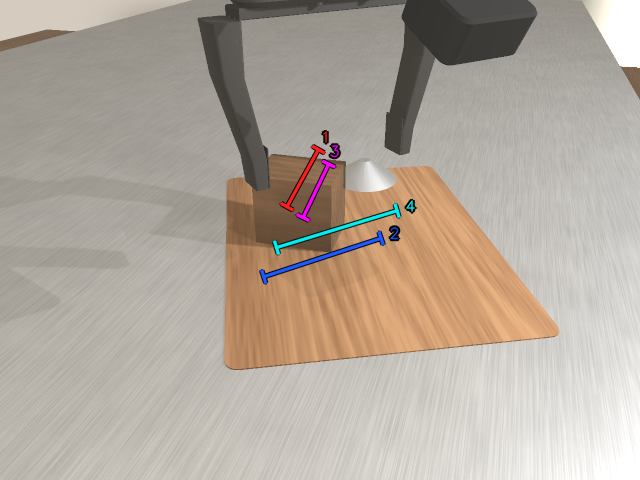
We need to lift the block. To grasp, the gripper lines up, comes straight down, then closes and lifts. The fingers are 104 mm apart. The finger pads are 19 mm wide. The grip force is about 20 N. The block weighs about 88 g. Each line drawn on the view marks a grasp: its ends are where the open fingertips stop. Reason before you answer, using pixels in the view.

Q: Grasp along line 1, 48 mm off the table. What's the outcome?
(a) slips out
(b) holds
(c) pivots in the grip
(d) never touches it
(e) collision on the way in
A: Open fingertips: [286, 206] and [318, 149]
Way in: clear.
The fingers overlap it by 7 mm from their tips.
Width at the pads: 44 mm
Once gripped, the pads press on it head-on.
Weight: about 88 g
Center of mass: [300, 202], 2 mm horizontally from the middle of where it's gripped
The pads can hold that.
Answer: b
